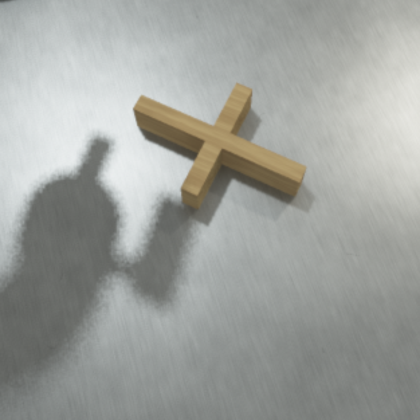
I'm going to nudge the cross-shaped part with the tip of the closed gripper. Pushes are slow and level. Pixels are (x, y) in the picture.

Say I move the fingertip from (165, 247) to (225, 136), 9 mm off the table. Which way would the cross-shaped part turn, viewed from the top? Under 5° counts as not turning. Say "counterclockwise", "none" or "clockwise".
none

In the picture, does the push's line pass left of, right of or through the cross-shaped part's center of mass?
Through it

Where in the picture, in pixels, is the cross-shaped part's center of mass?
(217, 145)

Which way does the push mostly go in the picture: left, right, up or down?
up
